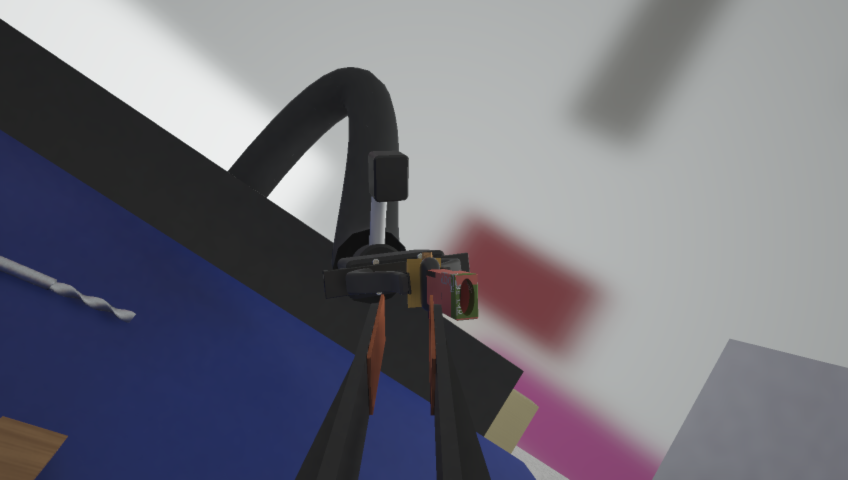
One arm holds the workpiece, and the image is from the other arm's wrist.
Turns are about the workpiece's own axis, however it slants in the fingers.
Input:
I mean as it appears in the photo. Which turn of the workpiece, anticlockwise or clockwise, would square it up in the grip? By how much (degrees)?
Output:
5 deg anticlockwise

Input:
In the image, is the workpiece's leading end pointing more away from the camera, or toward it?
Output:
Toward

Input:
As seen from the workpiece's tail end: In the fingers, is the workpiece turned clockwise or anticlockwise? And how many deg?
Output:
5 deg anticlockwise

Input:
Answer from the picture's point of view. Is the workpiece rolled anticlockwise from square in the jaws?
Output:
No
